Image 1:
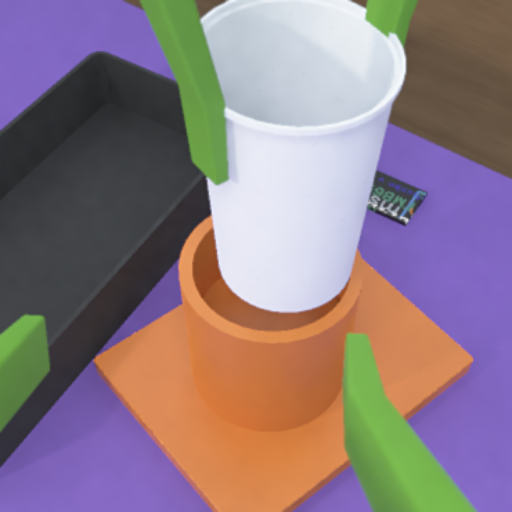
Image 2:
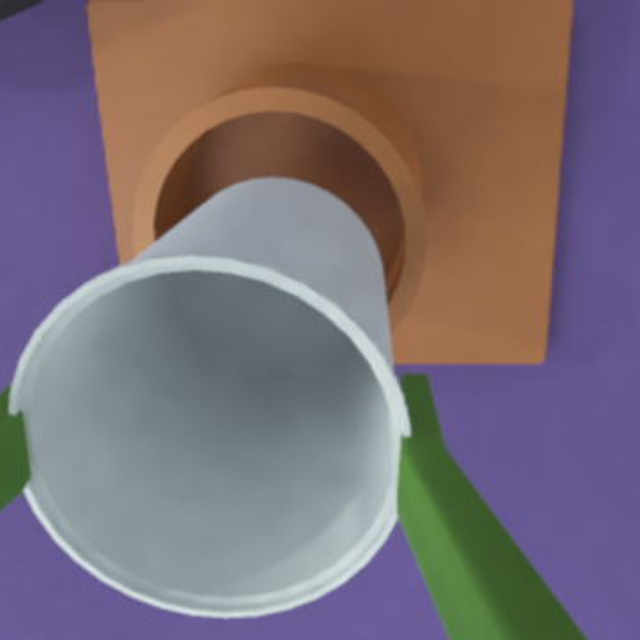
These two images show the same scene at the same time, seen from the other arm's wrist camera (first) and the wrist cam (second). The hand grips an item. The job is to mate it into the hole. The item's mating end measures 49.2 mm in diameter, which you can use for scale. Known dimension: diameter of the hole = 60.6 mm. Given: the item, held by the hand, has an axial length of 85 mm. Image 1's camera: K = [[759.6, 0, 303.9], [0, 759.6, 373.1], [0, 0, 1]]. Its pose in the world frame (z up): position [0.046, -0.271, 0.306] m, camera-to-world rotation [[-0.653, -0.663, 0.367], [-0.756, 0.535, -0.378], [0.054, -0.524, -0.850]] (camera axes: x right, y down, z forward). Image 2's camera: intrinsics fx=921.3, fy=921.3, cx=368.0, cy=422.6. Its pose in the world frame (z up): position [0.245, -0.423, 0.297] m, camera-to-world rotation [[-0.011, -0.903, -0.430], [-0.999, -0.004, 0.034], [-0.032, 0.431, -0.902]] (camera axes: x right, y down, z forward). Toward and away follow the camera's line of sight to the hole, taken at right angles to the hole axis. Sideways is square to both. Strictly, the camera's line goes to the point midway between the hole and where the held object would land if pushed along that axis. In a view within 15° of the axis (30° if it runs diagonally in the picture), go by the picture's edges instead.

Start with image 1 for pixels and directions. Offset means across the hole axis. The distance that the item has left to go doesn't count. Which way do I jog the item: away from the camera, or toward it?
away

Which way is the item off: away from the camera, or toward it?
toward

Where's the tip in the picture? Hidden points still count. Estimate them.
[285, 258]

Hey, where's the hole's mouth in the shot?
[271, 266]

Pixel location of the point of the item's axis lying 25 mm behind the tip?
[288, 210]

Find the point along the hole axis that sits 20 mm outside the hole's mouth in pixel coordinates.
[272, 230]

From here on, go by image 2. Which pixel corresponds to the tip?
[278, 285]

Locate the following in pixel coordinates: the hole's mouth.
[279, 243]

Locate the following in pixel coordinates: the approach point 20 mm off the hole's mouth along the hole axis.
[268, 266]

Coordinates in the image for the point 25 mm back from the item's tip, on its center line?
[264, 320]

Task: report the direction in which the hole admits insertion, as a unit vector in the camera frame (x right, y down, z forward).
[0.03, -0.43, 0.90]

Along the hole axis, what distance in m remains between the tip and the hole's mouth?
0.0109 m

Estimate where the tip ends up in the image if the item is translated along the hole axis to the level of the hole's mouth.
[283, 271]

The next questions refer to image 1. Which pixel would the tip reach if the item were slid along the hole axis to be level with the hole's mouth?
[284, 276]
